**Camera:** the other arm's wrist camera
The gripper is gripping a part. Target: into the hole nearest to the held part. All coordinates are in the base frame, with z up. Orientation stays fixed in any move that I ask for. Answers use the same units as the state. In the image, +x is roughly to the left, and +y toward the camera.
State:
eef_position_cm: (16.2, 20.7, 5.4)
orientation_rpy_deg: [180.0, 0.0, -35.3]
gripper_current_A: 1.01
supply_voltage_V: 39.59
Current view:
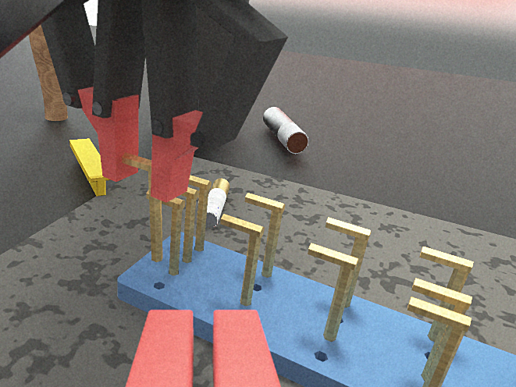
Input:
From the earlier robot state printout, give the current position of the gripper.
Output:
(16.2, 20.7, 5.4)
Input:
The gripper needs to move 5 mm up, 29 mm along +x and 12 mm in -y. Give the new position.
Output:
(19.1, 19.5, 5.9)
